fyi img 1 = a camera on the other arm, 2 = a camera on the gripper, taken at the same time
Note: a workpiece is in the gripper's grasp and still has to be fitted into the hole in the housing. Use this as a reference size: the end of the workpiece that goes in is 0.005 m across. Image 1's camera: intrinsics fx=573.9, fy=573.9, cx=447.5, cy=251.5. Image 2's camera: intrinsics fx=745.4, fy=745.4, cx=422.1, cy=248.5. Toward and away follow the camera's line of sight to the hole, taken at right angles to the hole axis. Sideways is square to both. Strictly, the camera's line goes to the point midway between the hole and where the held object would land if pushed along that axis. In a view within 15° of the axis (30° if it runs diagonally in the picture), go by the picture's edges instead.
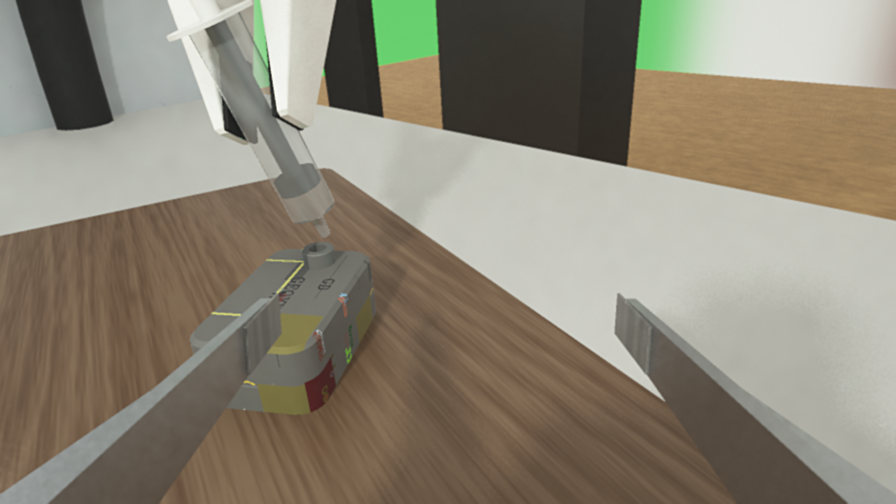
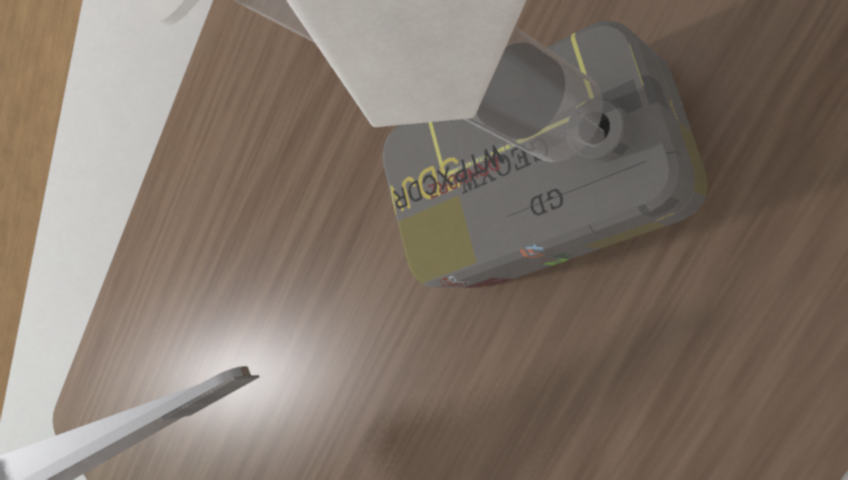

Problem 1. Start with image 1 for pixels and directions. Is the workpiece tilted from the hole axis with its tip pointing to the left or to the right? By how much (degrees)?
right, 16.9°
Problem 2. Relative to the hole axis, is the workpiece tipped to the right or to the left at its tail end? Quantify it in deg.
left, 16.9°
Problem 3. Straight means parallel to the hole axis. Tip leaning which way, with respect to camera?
Away from the camera.
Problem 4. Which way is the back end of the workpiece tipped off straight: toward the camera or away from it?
The back end is tipped toward the camera.
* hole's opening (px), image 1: (317, 248)
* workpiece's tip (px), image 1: (326, 234)
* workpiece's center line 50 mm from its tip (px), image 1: (266, 122)
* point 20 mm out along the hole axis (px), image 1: (309, 202)
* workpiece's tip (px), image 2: (596, 137)
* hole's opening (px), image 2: (594, 127)
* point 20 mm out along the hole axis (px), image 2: (556, 108)
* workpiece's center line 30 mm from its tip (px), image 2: (503, 82)
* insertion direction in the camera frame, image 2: [0.56, 0.05, 0.83]
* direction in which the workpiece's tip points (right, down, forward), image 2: [0.71, 0.23, 0.66]
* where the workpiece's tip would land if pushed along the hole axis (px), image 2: (605, 142)
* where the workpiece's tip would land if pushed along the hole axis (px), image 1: (328, 247)
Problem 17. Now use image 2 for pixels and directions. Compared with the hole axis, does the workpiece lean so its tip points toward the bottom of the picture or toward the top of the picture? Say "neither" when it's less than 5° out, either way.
neither
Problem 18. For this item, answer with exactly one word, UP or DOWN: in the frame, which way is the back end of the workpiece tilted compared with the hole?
UP
